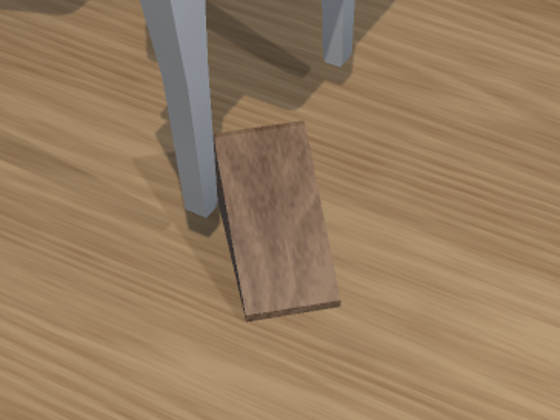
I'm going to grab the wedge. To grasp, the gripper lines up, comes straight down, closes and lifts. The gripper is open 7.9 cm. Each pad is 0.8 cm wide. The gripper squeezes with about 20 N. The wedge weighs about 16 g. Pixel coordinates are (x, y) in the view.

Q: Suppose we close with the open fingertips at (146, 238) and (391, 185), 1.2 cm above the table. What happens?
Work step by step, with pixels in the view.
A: Way in: clear.
The fingers overlap it by 1.1 cm from their tips.
Width at the pads: 2.9 cm
Once gripped, the pads press on it about 5° from head-on.
Weight: about 16 g
Center of mass: (271, 213), 0.1 cm horizontally from the middle of where it's gripped
The pads can hold that.
Answer: It's held firmly, and lifts cleanly.
